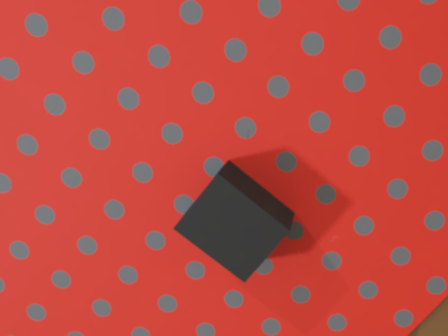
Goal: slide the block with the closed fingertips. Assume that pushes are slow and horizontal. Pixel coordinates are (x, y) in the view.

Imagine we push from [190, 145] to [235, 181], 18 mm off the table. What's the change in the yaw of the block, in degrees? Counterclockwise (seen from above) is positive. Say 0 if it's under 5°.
-20
